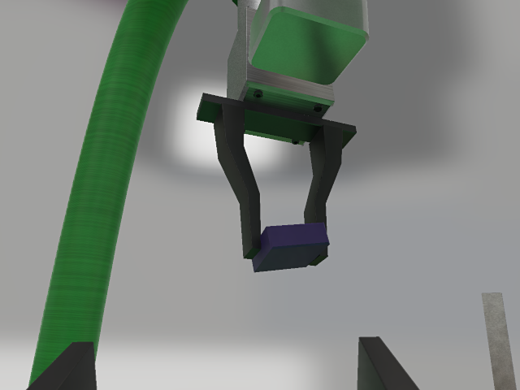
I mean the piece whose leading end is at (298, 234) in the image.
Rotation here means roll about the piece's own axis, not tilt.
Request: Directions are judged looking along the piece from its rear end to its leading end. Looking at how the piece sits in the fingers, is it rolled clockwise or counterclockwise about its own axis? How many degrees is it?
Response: Clockwise, 10 degrees
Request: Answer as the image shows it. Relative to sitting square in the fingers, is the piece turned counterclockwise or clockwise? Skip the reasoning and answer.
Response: Counterclockwise
